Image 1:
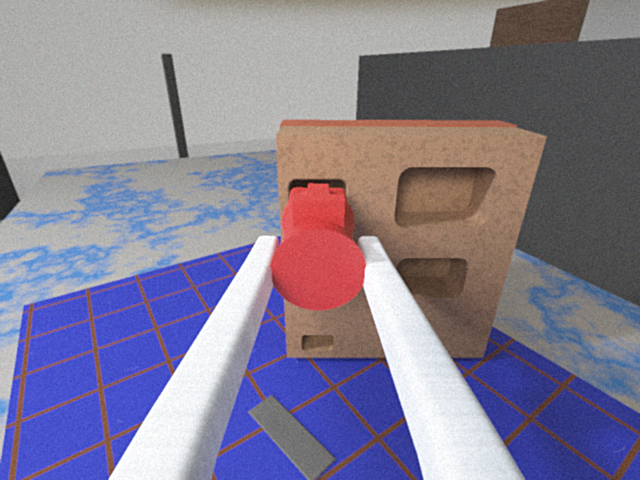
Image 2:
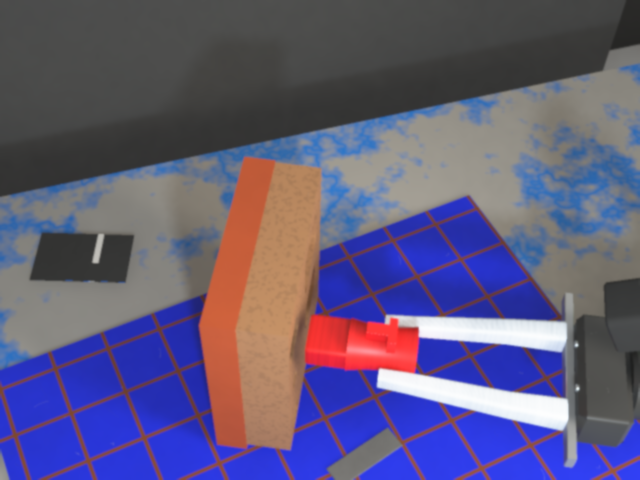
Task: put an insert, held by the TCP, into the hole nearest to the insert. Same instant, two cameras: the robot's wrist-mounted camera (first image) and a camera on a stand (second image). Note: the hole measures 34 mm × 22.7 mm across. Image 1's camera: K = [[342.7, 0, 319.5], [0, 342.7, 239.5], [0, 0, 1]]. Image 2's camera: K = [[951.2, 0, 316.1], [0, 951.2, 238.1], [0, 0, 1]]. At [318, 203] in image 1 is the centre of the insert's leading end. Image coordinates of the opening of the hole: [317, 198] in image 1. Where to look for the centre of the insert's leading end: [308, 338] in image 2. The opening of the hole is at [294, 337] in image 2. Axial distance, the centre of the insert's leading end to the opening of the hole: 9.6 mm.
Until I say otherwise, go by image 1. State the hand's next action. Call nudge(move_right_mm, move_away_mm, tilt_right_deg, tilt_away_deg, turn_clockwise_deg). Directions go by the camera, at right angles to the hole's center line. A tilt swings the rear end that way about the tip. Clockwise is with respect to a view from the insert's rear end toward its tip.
nudge(-0.2, 0.2, 0, 0, 0)
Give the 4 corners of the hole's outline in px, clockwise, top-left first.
[288, 179], [346, 180], [345, 216], [290, 215]
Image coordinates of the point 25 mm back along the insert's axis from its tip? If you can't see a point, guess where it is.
[318, 220]
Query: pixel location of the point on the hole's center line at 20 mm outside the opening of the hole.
[317, 210]
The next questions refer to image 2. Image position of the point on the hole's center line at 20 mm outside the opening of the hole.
[323, 341]
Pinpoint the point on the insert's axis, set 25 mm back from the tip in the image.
[344, 343]
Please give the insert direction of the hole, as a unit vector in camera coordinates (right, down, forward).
[-0.99, -0.12, 0.08]
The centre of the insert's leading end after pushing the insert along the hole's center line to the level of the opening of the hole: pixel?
[294, 336]
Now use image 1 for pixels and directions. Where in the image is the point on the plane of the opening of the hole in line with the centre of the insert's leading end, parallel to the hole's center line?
[318, 198]
